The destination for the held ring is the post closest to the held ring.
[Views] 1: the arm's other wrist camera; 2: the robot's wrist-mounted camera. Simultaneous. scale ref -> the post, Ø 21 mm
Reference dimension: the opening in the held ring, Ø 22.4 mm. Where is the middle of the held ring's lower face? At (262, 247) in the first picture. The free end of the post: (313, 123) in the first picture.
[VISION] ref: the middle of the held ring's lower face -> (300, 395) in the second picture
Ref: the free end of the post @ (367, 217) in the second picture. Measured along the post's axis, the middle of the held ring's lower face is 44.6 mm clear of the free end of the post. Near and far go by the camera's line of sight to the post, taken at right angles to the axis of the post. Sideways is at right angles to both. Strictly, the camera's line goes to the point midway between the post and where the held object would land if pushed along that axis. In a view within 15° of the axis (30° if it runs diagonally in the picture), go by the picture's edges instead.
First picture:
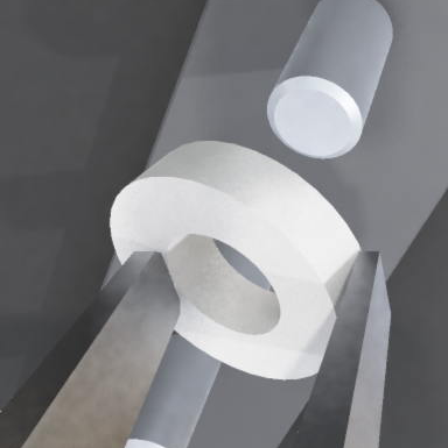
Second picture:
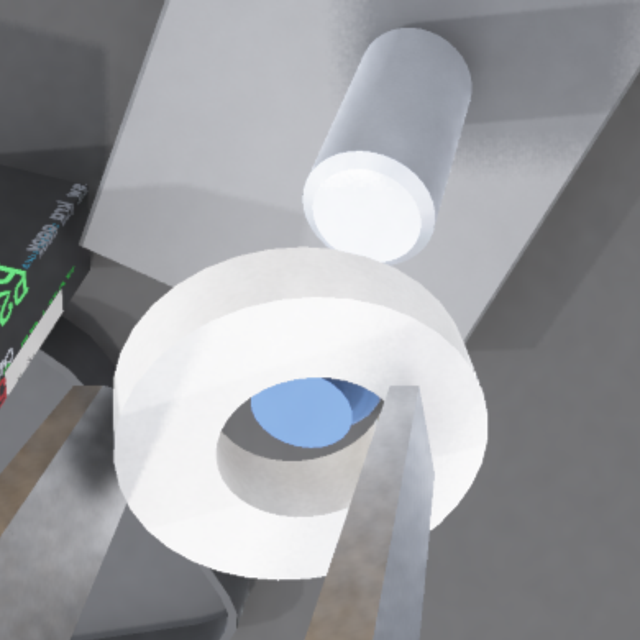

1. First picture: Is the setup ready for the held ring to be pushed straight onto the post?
No. Tilt the held ring's rear end 17° right and 10° to the near side, pivoting on its leading end. Then guide it straight on.

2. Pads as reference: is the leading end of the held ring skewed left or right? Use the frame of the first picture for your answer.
Right
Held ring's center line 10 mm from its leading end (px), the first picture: (229, 281)
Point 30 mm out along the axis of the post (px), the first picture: (280, 201)
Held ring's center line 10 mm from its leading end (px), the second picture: (309, 442)
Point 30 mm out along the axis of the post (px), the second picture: (326, 328)
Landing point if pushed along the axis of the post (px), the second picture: (365, 218)
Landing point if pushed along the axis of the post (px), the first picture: (314, 122)

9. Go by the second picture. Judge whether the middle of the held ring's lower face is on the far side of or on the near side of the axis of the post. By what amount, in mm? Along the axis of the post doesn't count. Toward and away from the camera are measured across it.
0 mm

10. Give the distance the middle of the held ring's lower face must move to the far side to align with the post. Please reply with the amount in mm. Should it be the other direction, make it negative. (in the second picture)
0

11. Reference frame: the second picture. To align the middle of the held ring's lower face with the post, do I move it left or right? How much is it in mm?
0 mm
